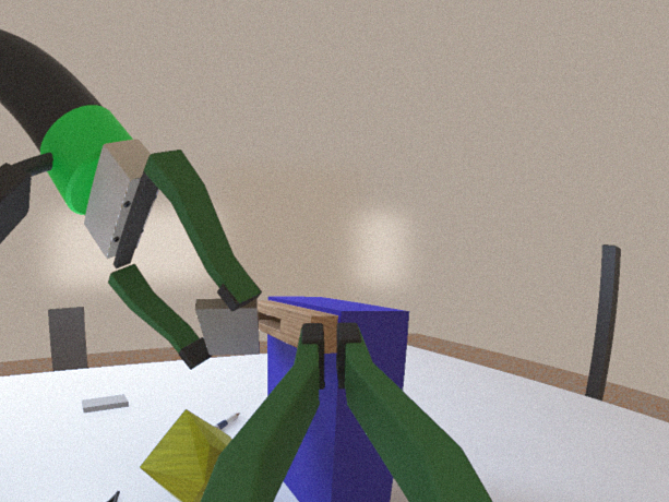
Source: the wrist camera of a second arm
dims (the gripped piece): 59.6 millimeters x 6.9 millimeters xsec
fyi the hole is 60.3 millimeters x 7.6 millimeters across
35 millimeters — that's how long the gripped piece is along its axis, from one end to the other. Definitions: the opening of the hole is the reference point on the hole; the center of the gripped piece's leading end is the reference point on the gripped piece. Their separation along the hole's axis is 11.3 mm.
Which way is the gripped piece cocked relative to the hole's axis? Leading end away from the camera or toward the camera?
toward
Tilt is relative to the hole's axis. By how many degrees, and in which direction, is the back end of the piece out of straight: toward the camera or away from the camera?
18°, away from the camera
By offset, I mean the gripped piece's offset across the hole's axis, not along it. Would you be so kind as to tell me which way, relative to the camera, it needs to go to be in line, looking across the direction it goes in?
Away from the camera
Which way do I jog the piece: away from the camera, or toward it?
away
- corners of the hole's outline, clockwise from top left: (253,310), (280,319), (280,331), (253,320)
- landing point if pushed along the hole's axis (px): (275,328)
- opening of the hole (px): (265,319)
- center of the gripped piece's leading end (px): (258,328)
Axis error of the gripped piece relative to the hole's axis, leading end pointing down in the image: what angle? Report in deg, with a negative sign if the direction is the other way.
1
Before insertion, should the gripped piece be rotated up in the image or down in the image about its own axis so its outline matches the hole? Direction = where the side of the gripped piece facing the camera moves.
down
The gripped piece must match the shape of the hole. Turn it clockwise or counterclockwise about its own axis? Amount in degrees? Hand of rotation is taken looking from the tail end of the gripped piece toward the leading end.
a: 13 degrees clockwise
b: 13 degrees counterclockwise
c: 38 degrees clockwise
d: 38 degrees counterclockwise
c
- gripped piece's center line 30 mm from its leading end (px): (211,329)
